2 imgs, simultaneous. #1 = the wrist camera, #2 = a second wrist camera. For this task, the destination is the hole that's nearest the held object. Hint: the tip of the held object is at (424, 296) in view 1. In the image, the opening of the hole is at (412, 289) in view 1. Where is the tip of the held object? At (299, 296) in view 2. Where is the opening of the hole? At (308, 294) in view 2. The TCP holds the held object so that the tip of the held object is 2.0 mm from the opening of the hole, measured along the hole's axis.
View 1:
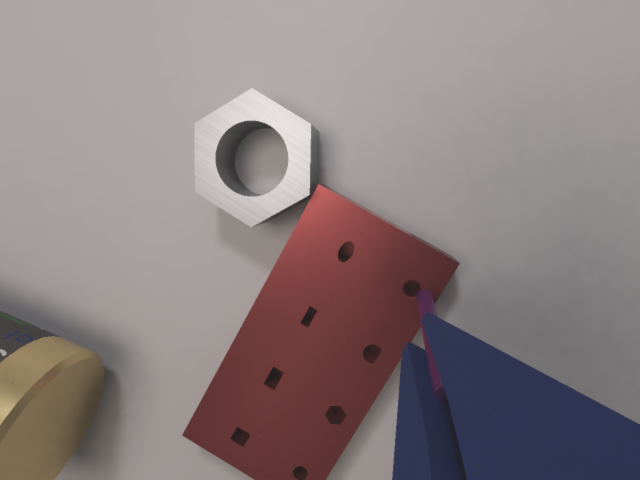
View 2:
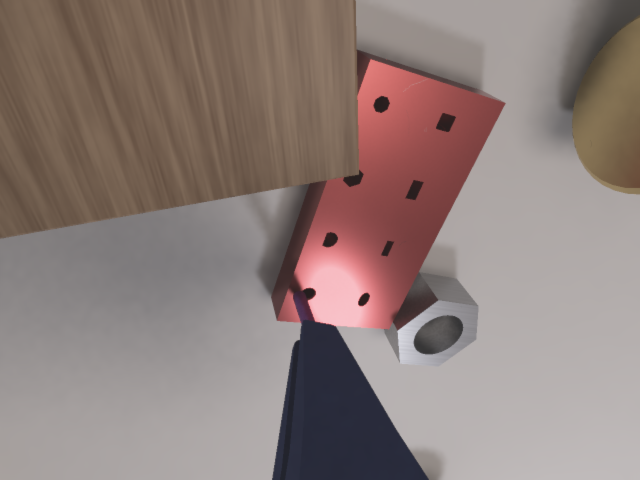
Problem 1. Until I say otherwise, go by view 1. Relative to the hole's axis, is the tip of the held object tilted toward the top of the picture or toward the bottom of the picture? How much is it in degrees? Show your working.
Tip at (424, 296)
50 mm back along its center line: (442, 381)
If it were straight, that would be at (445, 351)
The difference has a component of 31.2 px toward the bottom of the picture
At about 4.38 px/mm, that's 31.2 / 4.38 = 7.1 mm
Its back end leans asin(7.1 / 50) = 8° that way, so its tip points toward the top of the picture
So: up, 8°
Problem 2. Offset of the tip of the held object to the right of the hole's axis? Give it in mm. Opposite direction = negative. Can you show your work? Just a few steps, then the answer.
Tip at (424, 296), hole at (412, 289)
Gap along the axis ≈ 2.0 mm
Pushed straight in, it lands at (423, 295)
Its miss has a component of 11.6 px to the right
Scale that way ≈ 3.09 px/mm
Offset = 11.6 / 3.09 = 3.8 mm
So: 3.8
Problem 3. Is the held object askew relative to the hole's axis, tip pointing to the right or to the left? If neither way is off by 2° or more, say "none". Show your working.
Tip at (424, 296)
50 mm back along its center line: (442, 381)
If it were straight, that would be at (445, 351)
The difference has a component of 1.6 px to the left
At about 4.68 px/mm, that's 1.6 / 4.68 = 0.3 mm
Its back end leans asin(0.3 / 50) = 0° that way
So: none
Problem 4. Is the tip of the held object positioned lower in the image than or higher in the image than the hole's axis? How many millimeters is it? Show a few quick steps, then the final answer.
Tip at (424, 296), hole at (412, 289)
Gap along the axis ≈ 2.0 mm
Pushed straight in, it lands at (423, 295)
Its miss has a component of 5.8 px toward the bottom of the picture
Scale that way ≈ 2.97 px/mm
Offset = 5.8 / 2.97 = 2.0 mm
So: lower, 2.0 mm
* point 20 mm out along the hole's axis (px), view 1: (416, 304)
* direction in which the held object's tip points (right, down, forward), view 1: [0.14, -0.25, 0.96]
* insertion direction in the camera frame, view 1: [0.13, -0.11, 0.98]
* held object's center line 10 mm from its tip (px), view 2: (304, 310)
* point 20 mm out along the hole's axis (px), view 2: (320, 329)
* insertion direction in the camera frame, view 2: [-0.25, -0.54, 0.80]
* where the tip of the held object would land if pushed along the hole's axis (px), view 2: (298, 293)
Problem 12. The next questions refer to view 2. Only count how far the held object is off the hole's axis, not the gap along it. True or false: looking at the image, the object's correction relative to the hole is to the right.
True
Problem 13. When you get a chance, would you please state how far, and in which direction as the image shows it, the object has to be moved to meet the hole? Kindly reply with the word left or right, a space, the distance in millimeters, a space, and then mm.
right 3.7 mm
